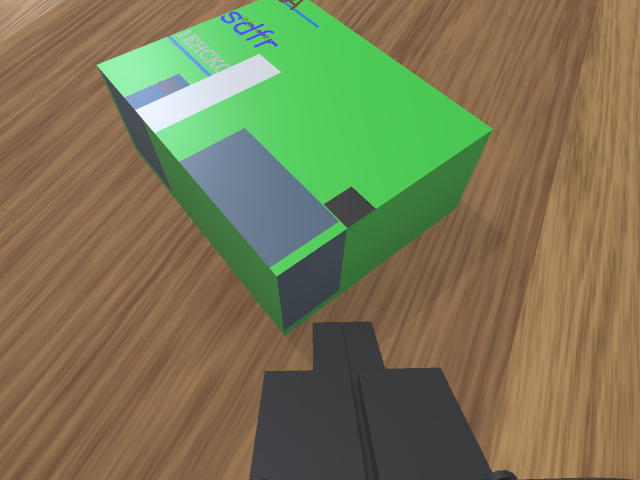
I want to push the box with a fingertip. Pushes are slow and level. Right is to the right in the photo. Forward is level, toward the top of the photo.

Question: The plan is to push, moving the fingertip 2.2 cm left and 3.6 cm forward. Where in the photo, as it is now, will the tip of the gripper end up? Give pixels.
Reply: (274, 237)

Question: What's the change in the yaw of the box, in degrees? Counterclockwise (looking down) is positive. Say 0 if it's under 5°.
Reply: -11

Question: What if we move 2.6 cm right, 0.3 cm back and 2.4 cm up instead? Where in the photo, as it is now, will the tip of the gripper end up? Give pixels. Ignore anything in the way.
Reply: (453, 319)

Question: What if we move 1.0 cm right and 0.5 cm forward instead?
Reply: (372, 325)

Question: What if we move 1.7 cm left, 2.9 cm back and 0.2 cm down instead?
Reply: (280, 447)

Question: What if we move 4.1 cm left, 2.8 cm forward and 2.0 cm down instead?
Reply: (225, 285)
